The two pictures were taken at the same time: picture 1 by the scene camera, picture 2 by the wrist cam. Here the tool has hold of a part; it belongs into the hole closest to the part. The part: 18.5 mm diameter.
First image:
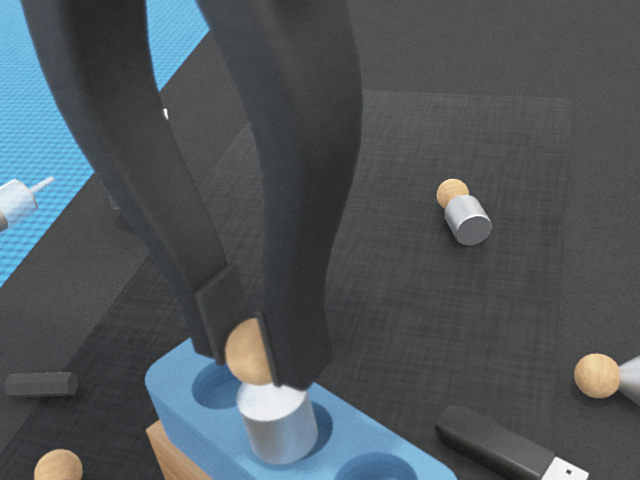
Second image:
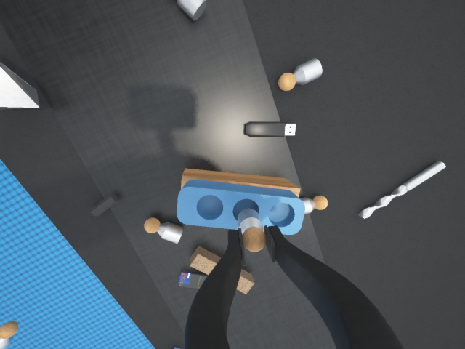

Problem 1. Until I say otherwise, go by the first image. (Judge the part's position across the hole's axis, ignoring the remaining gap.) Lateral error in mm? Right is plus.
-3.0 mm
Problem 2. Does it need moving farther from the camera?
Yes.
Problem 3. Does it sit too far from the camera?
No.
